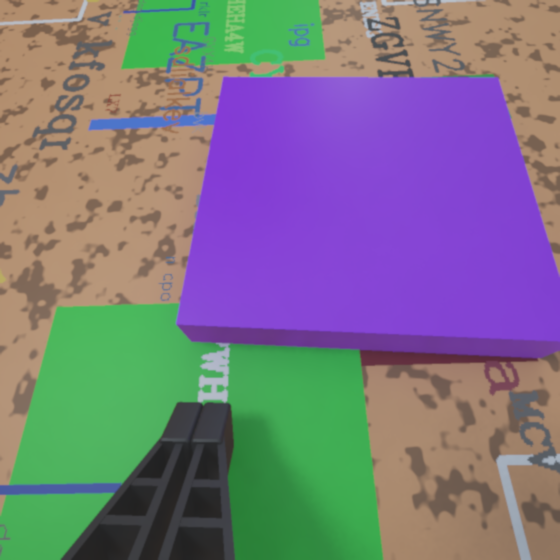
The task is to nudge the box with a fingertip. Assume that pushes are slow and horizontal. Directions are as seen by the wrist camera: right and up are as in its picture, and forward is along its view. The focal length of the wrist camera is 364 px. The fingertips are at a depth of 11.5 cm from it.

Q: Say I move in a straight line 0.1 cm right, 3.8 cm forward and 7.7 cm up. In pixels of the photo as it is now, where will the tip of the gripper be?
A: (227, 203)

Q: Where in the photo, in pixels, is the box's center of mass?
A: (359, 197)

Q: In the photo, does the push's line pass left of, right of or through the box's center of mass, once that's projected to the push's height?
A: Left of it

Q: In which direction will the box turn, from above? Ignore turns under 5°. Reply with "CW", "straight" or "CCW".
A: CW
